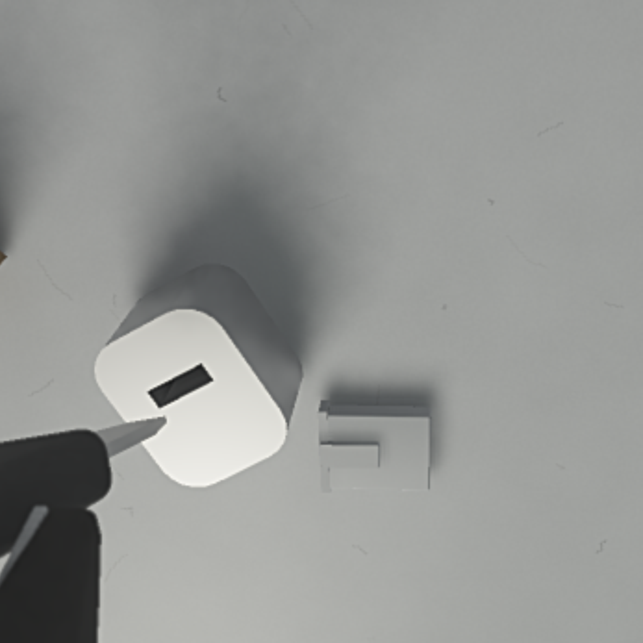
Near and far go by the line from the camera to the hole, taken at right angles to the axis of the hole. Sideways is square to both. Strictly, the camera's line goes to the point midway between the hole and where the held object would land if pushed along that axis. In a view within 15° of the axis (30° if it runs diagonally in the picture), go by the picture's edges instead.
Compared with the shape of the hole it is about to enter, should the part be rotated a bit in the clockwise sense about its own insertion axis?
No
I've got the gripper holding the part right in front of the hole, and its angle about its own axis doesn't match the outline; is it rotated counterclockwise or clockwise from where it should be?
It's rotated 16.0° clockwise from where it should be.
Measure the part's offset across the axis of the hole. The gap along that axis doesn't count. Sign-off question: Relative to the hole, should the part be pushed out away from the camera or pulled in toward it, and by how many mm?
Out away from the camera, 1.2 mm
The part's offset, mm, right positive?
-2.1 mm
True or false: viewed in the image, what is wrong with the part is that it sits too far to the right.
False
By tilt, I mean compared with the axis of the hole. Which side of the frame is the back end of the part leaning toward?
Left
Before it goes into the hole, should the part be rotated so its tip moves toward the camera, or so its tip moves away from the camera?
It should be rotated so its tip moves toward the camera.
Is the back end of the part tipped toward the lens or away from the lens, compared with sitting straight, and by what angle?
Toward the lens, 11.0°
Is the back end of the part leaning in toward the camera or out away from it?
toward
